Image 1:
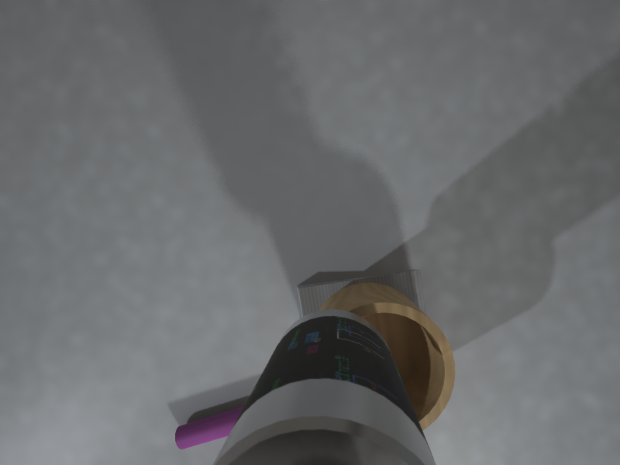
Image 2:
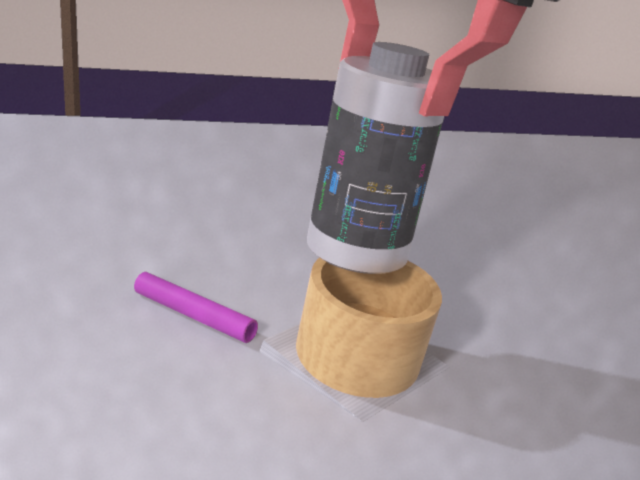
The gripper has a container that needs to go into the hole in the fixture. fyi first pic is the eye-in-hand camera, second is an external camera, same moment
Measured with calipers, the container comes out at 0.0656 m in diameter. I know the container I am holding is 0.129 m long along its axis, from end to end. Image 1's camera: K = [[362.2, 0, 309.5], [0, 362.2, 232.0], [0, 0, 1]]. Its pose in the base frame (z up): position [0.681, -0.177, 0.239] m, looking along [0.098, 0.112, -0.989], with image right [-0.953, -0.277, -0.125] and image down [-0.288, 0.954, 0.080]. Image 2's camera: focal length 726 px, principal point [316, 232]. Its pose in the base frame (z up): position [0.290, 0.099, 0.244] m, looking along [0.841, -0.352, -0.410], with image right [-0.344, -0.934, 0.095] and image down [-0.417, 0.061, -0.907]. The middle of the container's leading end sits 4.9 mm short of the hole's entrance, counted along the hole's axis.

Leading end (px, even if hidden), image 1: [332, 367]
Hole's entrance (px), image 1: [383, 373]
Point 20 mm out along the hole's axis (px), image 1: [390, 390]
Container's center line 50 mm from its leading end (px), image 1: [330, 413]
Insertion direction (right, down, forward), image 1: [0.01, -0.06, 1.00]
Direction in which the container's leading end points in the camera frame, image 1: [0.08, -0.01, 1.00]
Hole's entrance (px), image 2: [376, 283]
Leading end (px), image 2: [356, 250]
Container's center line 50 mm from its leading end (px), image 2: [372, 178]
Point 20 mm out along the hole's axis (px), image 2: [384, 255]
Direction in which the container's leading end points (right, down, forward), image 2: [-0.17, 0.90, 0.40]
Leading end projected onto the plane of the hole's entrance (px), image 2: [355, 257]
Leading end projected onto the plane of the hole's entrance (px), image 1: [332, 363]
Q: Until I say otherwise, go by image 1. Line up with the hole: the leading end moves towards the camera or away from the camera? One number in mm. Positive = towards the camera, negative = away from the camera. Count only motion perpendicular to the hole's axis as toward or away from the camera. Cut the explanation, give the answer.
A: -13.3
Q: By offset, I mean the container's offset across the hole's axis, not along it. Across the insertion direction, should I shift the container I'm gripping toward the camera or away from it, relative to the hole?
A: I should shift it away from the camera.
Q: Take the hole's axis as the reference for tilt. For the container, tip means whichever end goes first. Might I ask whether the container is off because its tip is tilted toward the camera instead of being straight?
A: No
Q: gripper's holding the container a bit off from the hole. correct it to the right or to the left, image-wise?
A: to the right
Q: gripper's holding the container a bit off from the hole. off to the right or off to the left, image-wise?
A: to the left
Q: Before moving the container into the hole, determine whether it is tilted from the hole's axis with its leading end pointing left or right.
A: Right
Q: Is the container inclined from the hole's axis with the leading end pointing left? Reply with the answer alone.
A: No
